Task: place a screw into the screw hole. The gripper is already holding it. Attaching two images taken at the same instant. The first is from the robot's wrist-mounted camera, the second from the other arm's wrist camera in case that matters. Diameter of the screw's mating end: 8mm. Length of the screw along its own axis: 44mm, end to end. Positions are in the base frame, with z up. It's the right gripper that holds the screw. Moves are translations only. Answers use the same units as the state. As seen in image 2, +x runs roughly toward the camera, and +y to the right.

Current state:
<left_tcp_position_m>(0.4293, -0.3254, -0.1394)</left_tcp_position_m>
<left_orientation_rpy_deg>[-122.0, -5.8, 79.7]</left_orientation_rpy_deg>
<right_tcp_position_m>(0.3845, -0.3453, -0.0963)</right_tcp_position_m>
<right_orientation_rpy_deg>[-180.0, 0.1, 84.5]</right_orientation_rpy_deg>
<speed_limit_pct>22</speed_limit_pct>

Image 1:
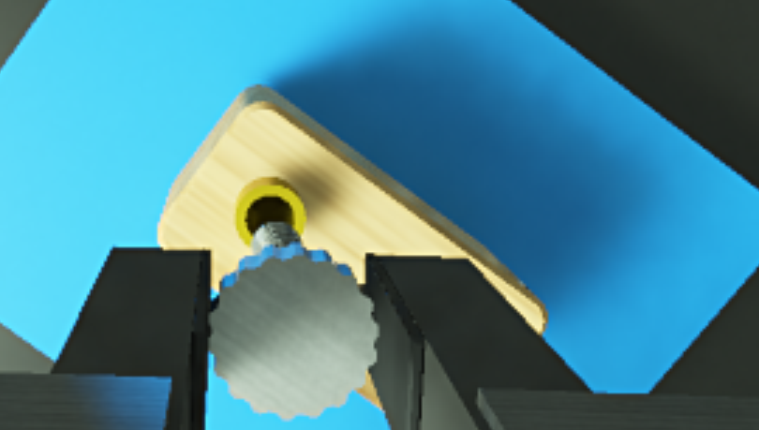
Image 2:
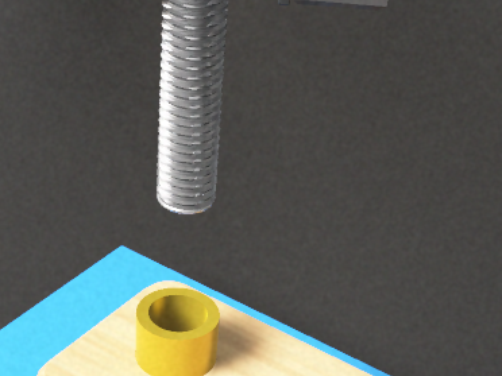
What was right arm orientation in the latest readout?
[-180.0, 0.1, 84.5]
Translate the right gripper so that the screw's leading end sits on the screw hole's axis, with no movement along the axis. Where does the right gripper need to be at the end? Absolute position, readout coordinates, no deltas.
(0.3846, -0.3456, -0.0963)
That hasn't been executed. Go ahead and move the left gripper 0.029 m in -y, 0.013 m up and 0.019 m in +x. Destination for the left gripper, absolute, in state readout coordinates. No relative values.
(0.4483, -0.3544, -0.1264)
